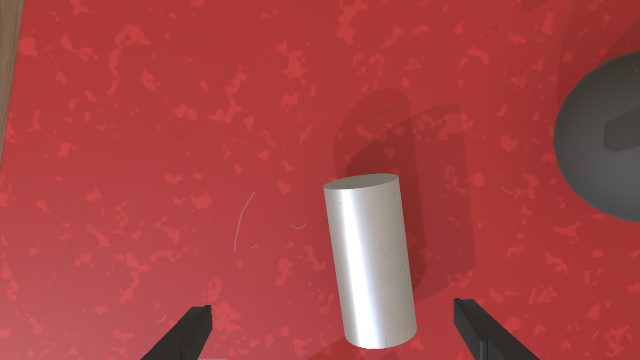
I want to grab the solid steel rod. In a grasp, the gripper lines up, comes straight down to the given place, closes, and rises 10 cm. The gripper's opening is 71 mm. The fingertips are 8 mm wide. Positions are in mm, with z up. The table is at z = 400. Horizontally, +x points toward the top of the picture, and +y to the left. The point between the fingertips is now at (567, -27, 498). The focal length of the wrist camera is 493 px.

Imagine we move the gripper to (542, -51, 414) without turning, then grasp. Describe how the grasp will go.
It's held firmly, and lifts cleanly.

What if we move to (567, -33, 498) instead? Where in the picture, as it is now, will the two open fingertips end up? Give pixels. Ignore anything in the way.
(233, 316) and (474, 310)
